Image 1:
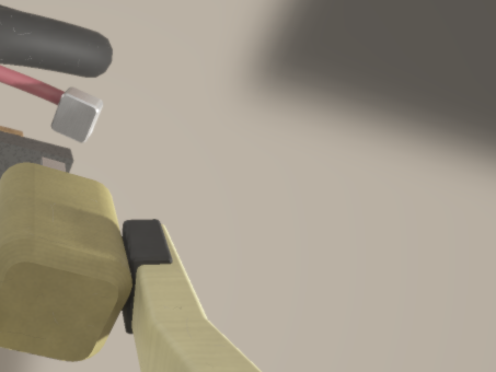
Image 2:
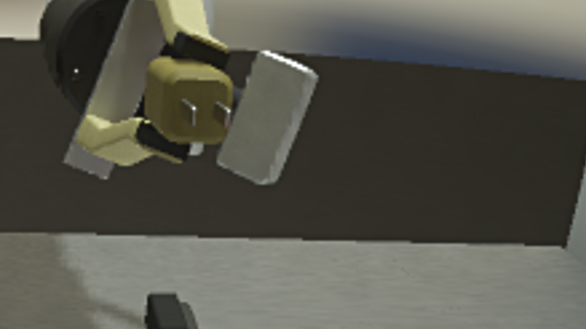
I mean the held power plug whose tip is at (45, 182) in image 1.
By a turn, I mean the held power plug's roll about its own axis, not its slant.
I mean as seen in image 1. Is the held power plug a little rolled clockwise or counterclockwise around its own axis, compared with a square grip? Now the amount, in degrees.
Clockwise, 19°
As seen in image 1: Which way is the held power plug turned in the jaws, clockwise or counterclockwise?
Clockwise
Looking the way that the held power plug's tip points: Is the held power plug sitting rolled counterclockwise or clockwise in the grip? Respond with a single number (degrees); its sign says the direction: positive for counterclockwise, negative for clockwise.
-19
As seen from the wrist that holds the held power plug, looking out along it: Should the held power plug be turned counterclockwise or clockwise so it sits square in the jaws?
Counterclockwise
